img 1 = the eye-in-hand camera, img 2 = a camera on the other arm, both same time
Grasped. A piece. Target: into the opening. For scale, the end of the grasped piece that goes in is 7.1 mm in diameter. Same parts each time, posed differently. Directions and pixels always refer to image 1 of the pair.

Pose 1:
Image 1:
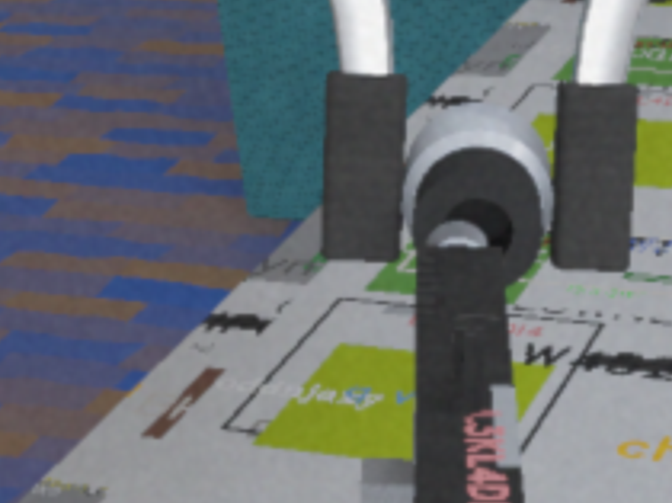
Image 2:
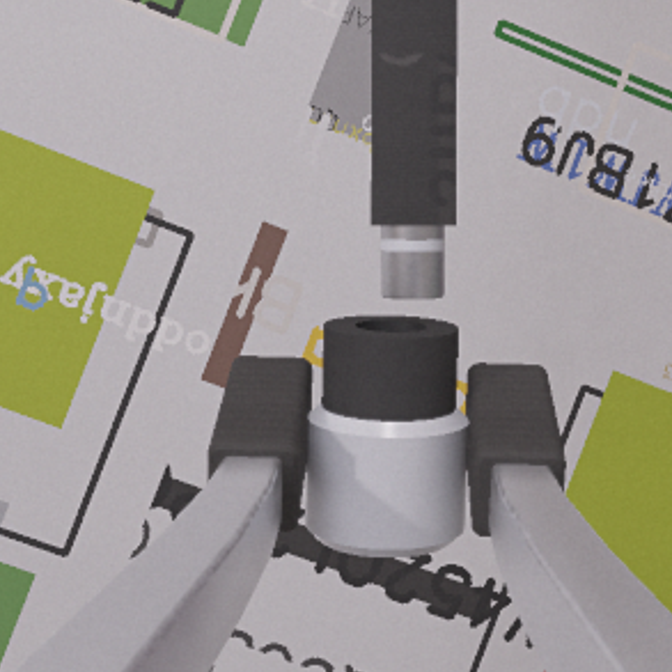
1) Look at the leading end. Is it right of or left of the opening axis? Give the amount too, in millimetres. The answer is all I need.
2.3 mm left
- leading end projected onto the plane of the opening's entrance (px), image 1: [457, 240]

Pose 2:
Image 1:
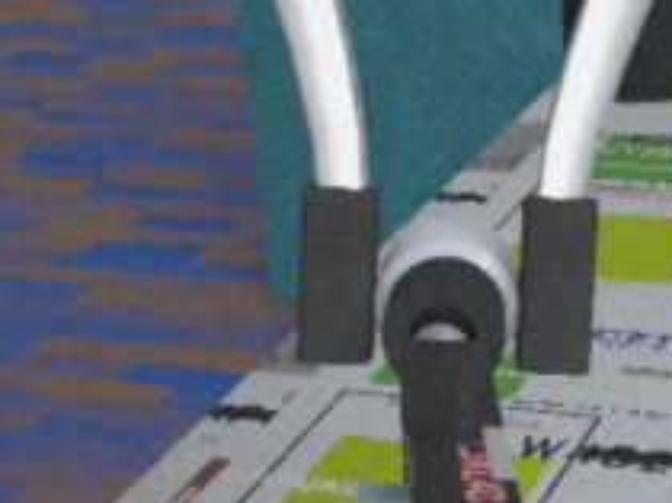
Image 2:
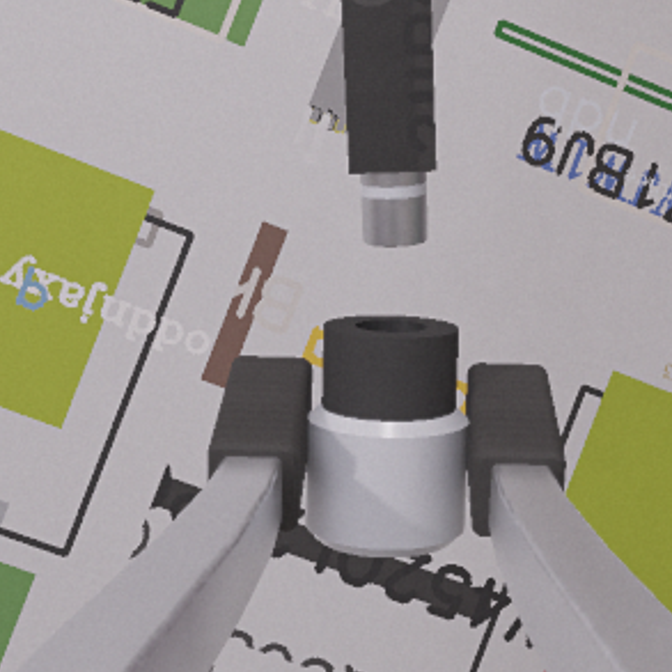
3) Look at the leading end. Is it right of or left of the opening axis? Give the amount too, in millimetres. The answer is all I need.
0.3 mm left
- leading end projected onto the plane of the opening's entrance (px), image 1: [442, 326]
